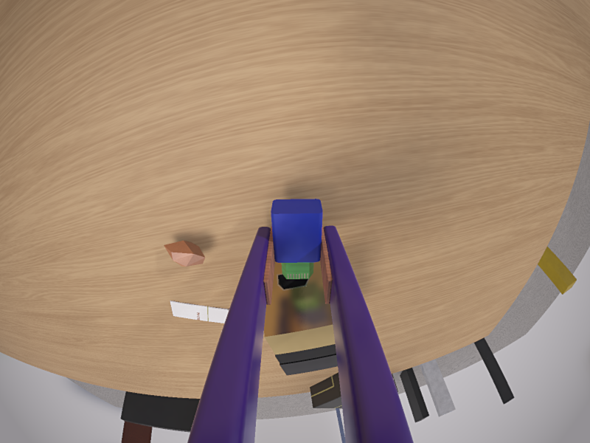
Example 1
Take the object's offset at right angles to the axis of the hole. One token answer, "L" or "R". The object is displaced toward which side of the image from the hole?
R
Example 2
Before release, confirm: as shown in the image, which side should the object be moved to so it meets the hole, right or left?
Left
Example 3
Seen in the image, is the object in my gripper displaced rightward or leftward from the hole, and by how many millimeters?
Rightward, 3.5 mm
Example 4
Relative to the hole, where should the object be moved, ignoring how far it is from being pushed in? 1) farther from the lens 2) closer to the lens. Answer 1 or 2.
1
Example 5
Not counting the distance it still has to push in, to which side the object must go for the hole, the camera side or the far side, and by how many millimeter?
To the far side, 3.4 mm.
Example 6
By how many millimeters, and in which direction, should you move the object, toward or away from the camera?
3.4 mm away from the camera
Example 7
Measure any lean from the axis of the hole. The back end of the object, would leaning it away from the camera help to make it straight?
No
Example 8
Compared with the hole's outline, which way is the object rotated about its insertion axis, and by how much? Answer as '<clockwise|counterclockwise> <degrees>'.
clockwise 5
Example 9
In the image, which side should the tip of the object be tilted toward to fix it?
Right
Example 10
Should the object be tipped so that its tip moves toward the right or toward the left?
Its tip should move toward the right.
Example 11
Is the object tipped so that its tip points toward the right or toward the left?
Its tip points toward the left.
